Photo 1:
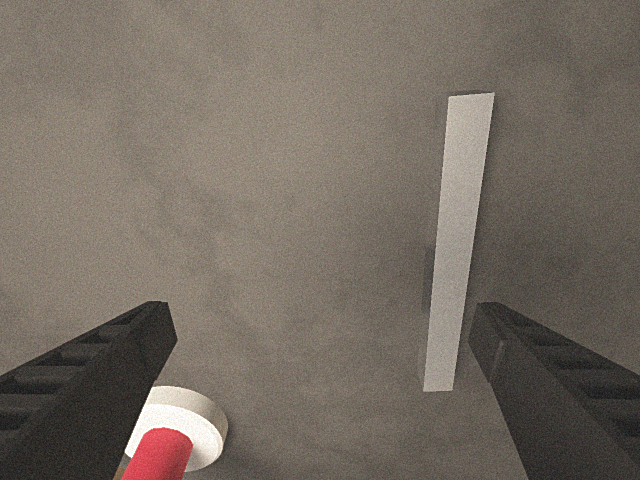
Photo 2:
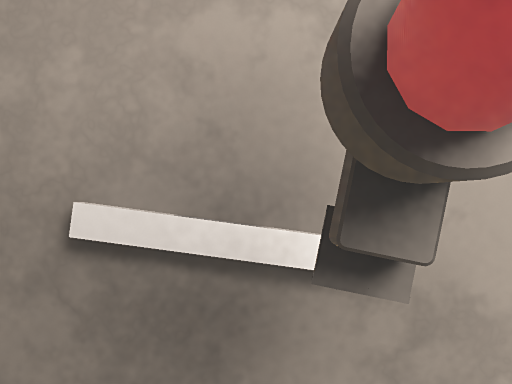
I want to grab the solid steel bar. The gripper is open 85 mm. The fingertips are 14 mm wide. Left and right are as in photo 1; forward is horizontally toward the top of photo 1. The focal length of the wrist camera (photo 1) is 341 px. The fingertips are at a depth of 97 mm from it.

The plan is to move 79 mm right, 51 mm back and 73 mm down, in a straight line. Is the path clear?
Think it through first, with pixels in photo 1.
Path of the gripper's tip: [321, 321] to [468, 306]
Height above the table: 116 mm to 43 mm
Nothing is in the way.
Answer: Yes.
